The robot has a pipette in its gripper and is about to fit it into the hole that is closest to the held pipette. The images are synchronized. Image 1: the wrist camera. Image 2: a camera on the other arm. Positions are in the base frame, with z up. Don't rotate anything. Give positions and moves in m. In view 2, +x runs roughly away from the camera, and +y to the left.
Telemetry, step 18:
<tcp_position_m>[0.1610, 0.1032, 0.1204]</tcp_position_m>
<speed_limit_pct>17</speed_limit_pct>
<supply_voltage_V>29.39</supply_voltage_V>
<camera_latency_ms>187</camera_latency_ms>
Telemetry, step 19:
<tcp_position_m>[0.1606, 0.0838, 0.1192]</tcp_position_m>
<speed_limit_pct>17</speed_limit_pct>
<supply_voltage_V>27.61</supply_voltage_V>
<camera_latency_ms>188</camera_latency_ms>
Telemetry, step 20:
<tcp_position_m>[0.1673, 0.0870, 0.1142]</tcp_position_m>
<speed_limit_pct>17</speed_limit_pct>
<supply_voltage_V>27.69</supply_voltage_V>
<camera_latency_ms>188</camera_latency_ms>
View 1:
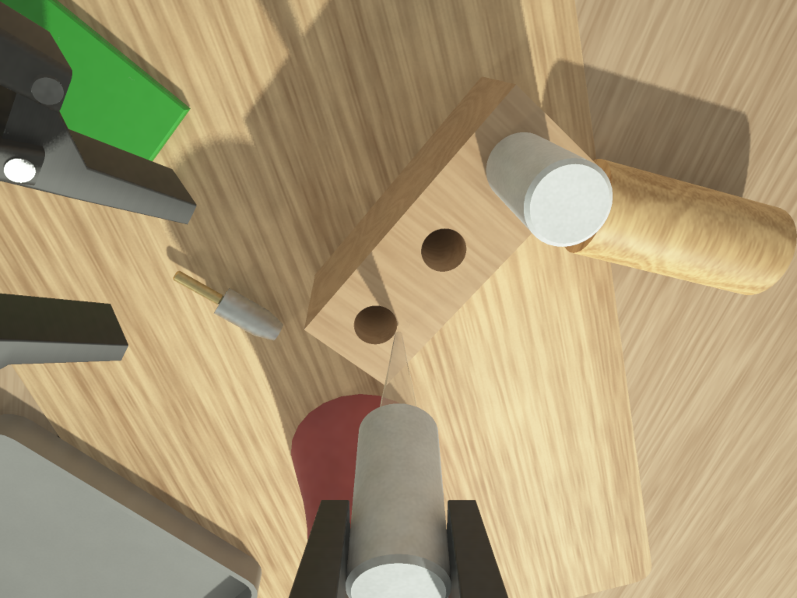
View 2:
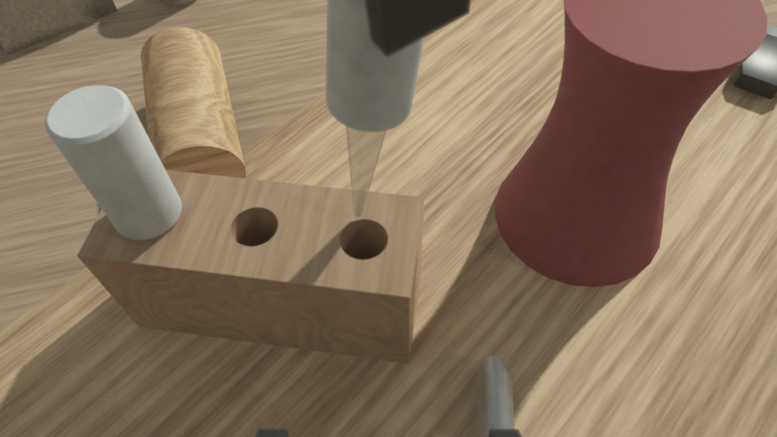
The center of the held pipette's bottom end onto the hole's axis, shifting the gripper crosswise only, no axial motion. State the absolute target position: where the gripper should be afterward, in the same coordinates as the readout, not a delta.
[0.1606, 0.0850, 0.1142]

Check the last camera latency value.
188 ms

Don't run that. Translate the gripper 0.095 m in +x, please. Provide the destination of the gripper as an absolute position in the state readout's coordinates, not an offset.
[0.2623, 0.0870, 0.1142]
